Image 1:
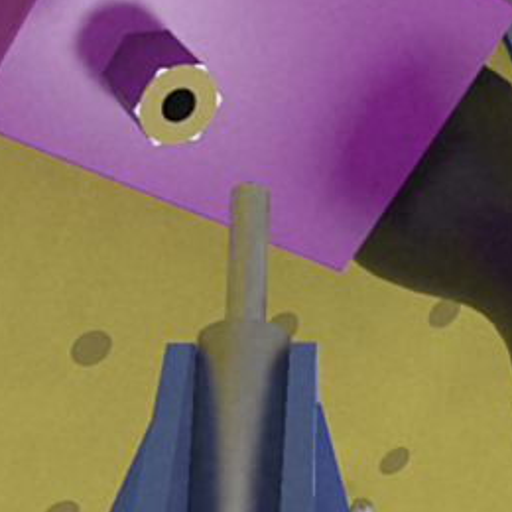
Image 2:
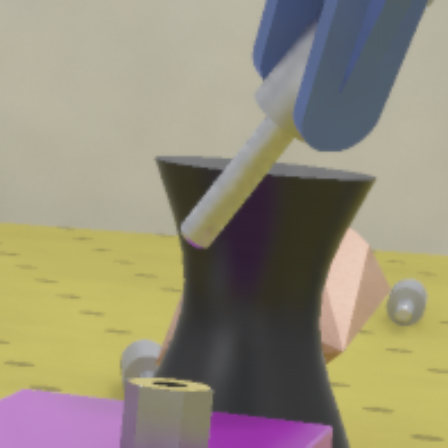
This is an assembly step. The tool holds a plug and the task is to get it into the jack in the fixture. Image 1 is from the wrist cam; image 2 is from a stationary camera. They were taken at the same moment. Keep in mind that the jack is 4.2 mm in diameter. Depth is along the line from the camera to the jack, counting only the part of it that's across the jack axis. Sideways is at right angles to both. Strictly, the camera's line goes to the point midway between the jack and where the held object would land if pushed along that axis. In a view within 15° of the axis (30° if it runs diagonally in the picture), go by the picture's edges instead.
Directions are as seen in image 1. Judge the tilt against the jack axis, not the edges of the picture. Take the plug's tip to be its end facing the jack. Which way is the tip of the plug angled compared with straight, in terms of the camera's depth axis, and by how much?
Toward the camera, 2°

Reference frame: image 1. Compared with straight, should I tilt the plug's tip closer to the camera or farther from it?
Farther from the camera.

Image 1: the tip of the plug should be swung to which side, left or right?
left

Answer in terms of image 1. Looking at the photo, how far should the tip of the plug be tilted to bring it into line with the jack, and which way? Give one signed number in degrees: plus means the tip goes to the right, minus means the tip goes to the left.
-35°

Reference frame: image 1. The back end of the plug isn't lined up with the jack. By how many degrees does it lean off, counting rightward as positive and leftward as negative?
-35°

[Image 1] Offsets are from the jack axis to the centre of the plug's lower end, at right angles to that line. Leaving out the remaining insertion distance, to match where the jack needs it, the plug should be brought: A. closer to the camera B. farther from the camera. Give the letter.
A

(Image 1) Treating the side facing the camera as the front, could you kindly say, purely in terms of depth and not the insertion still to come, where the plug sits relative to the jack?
Behind it
